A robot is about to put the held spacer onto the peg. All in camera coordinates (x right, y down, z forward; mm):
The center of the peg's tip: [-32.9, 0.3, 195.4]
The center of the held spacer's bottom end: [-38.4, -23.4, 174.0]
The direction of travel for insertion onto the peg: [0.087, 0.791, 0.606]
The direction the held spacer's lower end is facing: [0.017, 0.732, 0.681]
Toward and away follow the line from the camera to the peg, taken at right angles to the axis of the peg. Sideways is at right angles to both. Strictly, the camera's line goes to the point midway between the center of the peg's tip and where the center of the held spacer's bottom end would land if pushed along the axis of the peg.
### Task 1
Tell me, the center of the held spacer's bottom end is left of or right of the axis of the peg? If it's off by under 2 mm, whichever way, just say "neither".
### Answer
Left
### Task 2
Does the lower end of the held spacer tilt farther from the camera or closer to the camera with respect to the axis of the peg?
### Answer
Farther
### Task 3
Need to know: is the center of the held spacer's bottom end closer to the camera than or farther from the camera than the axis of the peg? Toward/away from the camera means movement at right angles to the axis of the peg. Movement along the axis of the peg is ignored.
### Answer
Closer
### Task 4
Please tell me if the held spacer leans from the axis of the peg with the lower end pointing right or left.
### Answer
Left
